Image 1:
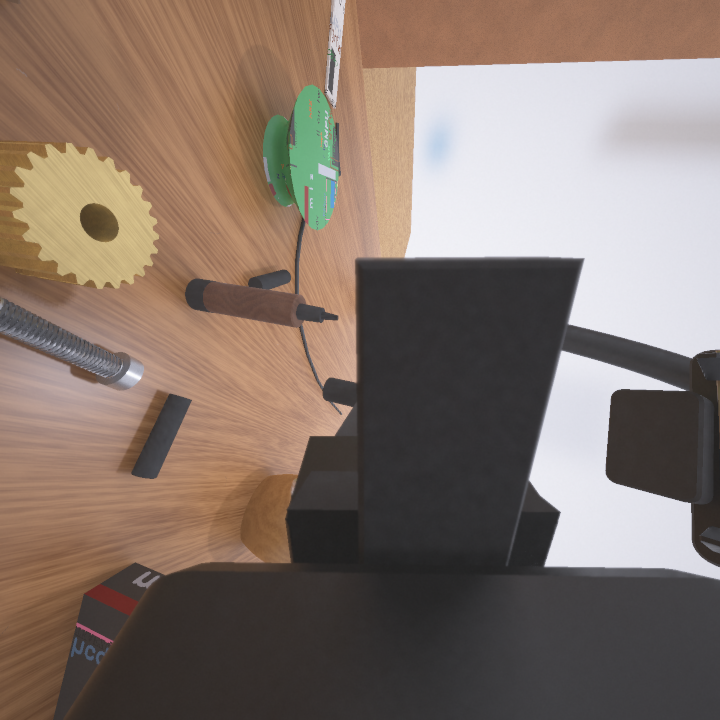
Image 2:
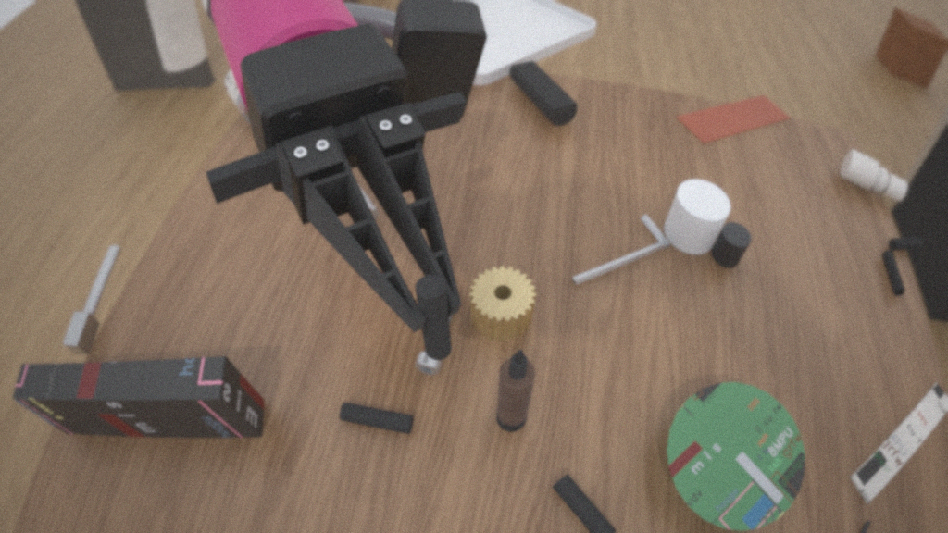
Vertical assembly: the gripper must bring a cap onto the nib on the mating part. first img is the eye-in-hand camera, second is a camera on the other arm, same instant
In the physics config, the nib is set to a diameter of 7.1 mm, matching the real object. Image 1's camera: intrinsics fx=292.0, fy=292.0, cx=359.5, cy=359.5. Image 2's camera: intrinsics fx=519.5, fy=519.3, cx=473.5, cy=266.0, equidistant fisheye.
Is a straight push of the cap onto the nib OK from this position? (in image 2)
No. Tilt the cap's tail end 6° nearer to the camera, pivoting on its leading end. Shift the cap 29.5 mm to the right. Then slide it straight on.
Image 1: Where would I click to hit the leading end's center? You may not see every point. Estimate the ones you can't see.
[327, 388]
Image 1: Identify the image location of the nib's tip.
[337, 318]
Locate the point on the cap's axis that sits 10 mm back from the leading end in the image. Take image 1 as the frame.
[350, 393]
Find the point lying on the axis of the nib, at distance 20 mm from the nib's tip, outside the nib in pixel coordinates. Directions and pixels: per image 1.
[384, 325]
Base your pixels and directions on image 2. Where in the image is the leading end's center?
[438, 349]
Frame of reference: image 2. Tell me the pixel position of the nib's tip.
[520, 351]
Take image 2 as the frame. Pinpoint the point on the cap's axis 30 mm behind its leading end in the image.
[431, 296]
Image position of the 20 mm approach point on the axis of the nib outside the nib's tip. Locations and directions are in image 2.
[523, 323]
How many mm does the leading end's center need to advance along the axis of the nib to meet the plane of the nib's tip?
3.0 mm
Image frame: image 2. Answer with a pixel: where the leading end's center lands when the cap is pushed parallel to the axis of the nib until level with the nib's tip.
[439, 353]
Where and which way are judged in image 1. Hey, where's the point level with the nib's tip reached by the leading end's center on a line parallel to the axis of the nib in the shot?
[320, 387]
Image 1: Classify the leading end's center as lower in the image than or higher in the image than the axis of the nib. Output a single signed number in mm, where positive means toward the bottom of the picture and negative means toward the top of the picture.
29.2
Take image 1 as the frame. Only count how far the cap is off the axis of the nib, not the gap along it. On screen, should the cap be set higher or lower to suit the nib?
higher
